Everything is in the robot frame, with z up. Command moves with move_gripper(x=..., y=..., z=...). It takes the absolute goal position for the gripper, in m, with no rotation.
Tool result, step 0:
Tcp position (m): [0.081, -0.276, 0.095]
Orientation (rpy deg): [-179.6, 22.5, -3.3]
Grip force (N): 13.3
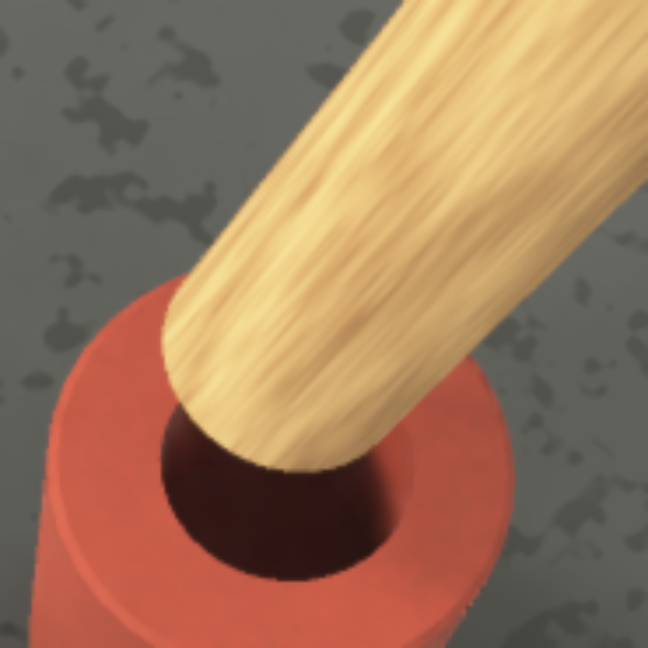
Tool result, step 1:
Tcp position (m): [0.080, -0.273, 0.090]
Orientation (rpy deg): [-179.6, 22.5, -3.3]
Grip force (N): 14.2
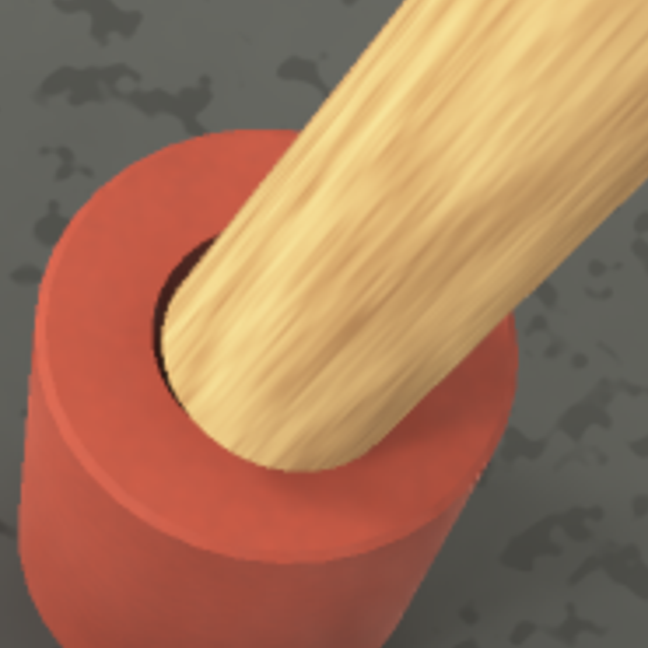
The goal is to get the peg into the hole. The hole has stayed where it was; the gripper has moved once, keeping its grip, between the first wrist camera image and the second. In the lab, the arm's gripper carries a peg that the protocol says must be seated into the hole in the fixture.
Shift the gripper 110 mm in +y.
move_gripper(x=0.080, y=-0.163, z=0.090)

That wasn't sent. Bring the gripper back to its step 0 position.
move_gripper(x=0.081, y=-0.276, z=0.095)
